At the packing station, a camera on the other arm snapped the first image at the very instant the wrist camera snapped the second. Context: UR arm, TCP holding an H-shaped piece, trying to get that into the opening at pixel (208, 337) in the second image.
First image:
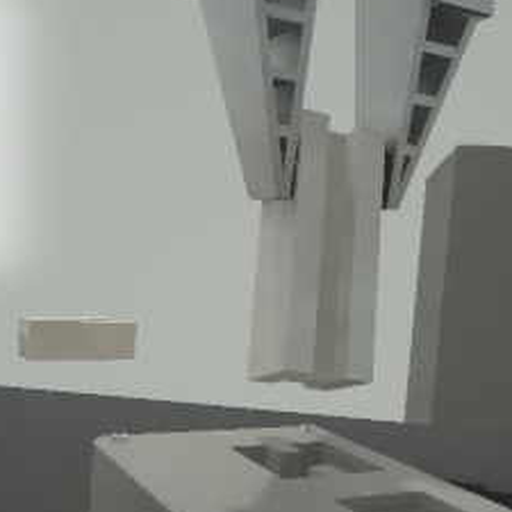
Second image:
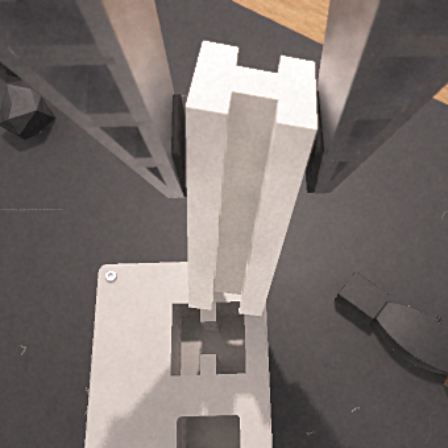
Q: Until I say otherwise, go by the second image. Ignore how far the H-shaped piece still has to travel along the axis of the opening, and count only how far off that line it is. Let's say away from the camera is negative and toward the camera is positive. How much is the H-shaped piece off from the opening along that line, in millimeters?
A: -12 mm
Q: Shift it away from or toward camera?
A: Toward
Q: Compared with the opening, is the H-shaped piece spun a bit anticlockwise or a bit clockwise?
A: clockwise
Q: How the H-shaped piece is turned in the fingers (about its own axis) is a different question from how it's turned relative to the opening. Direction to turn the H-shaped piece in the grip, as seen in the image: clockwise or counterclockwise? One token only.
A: counterclockwise
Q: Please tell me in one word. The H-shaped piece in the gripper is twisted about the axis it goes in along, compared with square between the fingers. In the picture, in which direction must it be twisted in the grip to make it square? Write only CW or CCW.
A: CCW
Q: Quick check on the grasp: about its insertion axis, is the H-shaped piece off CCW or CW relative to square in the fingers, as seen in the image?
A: CW
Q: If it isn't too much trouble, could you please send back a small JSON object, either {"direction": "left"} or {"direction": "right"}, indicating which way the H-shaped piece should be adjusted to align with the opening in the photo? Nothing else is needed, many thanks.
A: {"direction": "left"}
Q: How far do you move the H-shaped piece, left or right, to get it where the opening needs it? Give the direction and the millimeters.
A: 13 mm left
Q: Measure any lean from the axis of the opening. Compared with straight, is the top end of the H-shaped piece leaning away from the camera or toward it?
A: Away
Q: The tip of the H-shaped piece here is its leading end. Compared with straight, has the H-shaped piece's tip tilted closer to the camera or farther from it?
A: Closer to the camera.
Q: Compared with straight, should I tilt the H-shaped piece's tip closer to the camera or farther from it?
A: Farther from the camera.
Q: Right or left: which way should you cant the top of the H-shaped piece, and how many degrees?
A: Left, 13 degrees
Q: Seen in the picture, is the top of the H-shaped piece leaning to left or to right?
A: right
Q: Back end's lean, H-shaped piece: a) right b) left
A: a
